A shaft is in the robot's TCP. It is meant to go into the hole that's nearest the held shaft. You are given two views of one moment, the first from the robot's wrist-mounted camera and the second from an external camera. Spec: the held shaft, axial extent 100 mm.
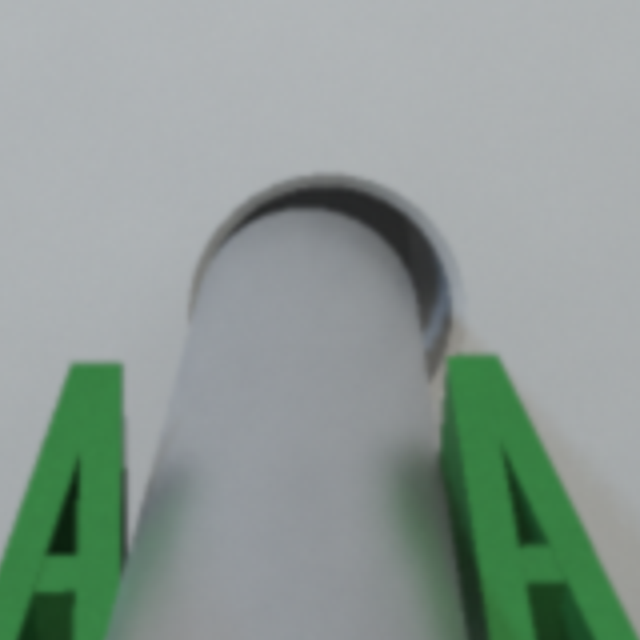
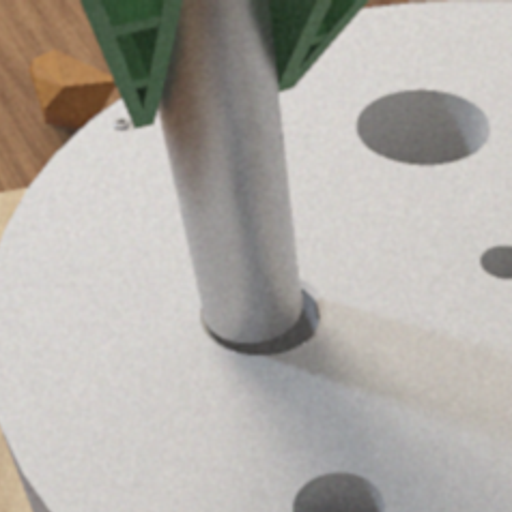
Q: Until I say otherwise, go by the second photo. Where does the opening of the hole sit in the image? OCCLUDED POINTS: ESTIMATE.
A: (262, 312)
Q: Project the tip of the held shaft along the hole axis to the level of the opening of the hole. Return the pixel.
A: (253, 315)
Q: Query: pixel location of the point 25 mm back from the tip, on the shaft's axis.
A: (236, 208)
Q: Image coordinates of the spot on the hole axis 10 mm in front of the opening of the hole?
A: (259, 273)
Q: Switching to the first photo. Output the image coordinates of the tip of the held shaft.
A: (306, 319)
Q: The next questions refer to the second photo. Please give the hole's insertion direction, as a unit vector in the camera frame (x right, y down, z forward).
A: [-0.01, 0.62, 0.79]
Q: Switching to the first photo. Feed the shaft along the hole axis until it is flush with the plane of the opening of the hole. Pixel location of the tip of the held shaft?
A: (305, 314)
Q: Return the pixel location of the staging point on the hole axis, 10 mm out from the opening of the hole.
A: (335, 333)
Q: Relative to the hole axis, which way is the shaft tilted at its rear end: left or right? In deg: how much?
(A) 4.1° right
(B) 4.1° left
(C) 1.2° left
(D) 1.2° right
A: B
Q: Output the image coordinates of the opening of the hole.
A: (327, 313)
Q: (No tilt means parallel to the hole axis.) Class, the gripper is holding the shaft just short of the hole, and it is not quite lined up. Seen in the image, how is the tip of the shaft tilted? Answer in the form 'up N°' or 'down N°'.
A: up 4.2°
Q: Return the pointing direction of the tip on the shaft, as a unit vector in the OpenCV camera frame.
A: [0.06, -0.05, 1.00]
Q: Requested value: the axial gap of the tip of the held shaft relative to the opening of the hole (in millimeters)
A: 2.6
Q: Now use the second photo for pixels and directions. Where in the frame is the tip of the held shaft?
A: (252, 305)
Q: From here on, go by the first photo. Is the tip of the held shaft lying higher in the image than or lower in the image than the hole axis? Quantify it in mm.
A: 0.1 mm lower
